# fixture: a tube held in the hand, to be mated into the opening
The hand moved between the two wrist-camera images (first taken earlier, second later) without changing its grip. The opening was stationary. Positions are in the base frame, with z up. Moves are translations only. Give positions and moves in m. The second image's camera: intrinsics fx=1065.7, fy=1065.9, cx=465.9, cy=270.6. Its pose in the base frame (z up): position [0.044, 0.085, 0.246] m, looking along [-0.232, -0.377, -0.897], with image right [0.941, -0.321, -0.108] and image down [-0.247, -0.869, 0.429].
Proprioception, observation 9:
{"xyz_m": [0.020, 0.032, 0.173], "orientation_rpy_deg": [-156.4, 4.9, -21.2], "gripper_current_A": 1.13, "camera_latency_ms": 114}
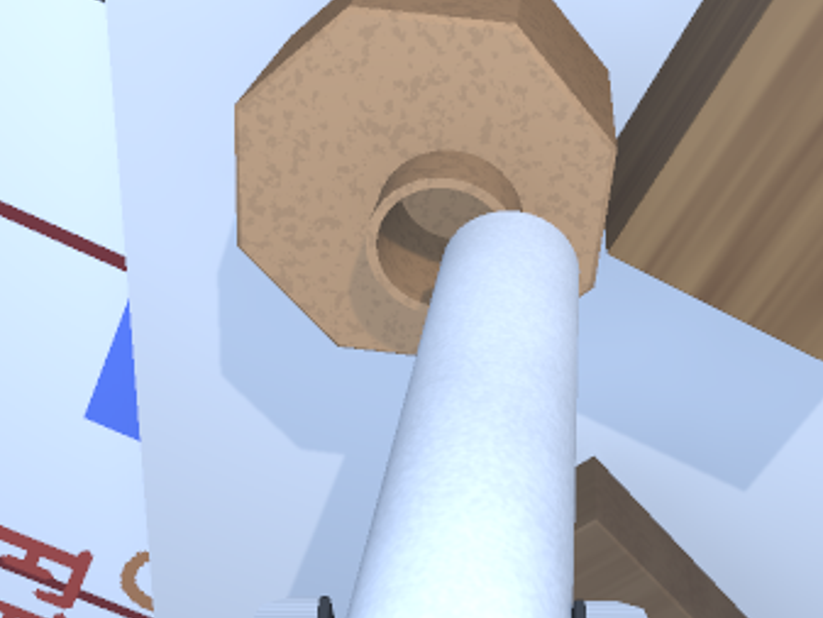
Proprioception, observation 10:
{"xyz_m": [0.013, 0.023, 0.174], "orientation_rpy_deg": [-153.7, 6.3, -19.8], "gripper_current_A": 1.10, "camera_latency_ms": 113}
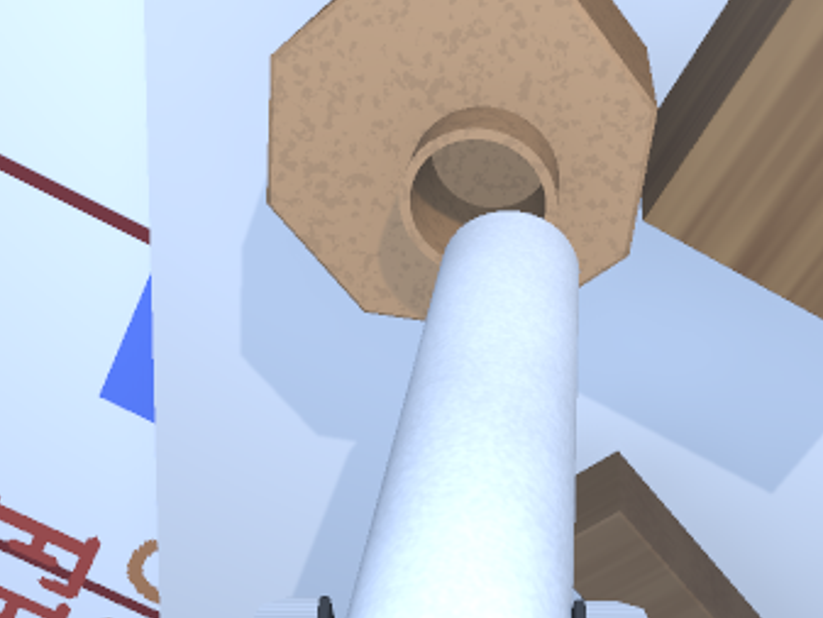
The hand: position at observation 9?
[0.020, 0.032, 0.173]
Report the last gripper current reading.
1.10 A
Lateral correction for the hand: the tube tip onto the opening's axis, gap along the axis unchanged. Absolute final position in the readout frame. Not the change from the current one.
[0.010, 0.032, 0.174]
